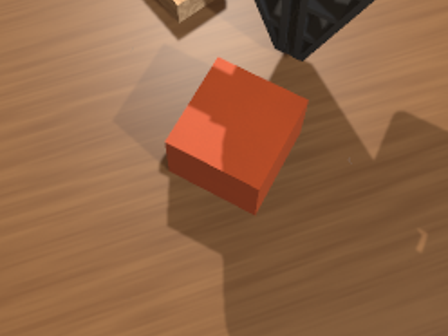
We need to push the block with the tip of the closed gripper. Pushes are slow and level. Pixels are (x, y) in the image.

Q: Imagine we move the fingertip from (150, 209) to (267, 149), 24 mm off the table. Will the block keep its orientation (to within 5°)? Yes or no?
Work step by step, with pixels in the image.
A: In the image, it goes mostly right.
The center of mass is at (236, 136). Projected to the push's height, it's at (237, 127).
The push's line passes below the center of mass.
Pushing right, below the center of mass, turns it counterclockwise.
Answer: No
